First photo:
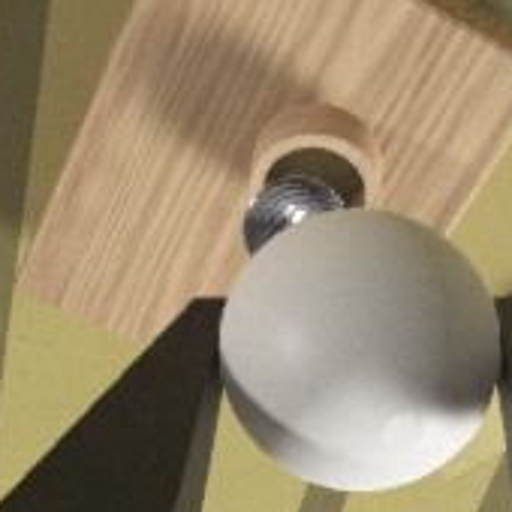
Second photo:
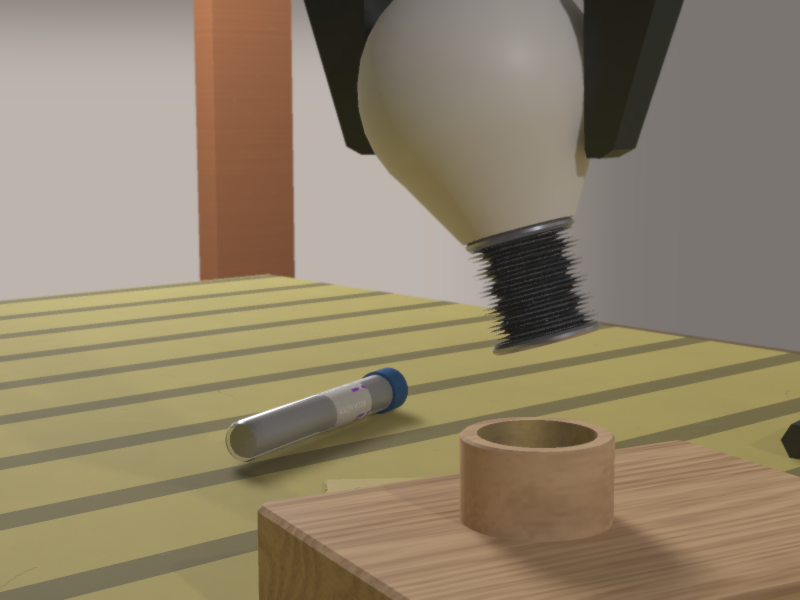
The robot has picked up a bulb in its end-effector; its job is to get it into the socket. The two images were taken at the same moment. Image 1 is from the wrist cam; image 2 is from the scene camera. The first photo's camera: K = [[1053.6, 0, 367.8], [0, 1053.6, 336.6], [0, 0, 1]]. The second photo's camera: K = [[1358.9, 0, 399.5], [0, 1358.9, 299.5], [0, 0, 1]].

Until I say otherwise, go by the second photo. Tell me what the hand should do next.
Tilt the bulb's tail end 15° right and 7° to the near side, pivoting on its leading end. Move the bulb 1 mm left and 3 mm to the far side. Then slide it straight in.
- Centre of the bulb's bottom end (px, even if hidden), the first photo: (292, 222)
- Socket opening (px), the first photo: (313, 195)
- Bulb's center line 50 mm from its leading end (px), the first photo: (386, 399)
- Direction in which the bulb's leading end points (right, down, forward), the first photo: [-0.29, -0.52, 0.81]
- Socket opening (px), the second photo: (537, 433)
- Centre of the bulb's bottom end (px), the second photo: (547, 342)
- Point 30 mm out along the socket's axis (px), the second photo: (539, 235)
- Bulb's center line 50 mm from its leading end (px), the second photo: (461, 14)
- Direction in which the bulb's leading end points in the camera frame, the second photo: [0.25, 0.97, -0.01]
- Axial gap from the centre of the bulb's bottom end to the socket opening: 15 mm
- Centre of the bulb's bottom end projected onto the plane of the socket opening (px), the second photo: (546, 438)
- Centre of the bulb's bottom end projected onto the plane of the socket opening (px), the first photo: (297, 183)
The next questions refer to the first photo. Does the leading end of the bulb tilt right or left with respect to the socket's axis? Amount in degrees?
Left, 17°
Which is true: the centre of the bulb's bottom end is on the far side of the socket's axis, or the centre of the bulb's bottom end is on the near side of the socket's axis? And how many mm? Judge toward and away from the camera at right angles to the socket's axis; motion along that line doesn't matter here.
Near side, 2 mm
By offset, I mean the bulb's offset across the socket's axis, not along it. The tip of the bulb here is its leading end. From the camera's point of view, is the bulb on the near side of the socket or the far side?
The near side.
